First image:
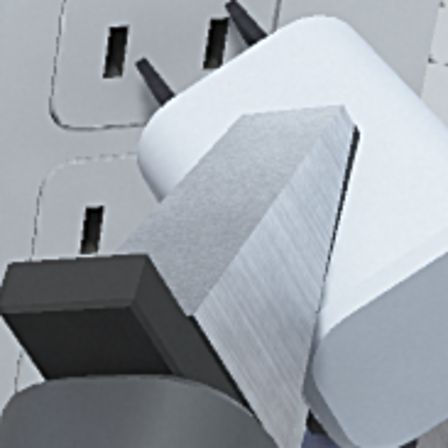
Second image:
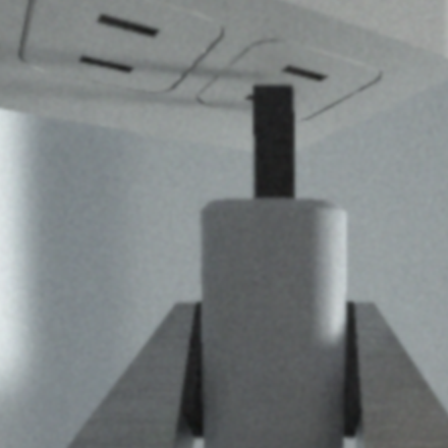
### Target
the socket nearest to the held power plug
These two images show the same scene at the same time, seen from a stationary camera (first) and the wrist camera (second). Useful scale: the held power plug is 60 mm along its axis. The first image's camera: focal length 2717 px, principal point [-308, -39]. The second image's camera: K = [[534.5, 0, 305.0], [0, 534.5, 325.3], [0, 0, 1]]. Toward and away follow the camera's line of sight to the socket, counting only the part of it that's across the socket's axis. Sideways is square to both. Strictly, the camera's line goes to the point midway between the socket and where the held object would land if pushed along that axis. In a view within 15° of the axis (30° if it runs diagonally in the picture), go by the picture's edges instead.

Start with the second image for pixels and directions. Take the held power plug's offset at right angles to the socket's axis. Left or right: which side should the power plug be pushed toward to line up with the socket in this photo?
right
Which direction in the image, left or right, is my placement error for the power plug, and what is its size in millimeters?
Left, 1.4 mm
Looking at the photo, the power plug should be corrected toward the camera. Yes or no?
Yes
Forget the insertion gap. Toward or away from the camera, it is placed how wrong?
Too far away from the camera
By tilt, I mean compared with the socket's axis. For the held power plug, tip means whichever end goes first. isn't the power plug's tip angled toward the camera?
yes
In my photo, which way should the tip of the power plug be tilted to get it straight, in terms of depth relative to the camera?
Away from the camera
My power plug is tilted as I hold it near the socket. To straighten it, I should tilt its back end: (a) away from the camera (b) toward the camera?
b
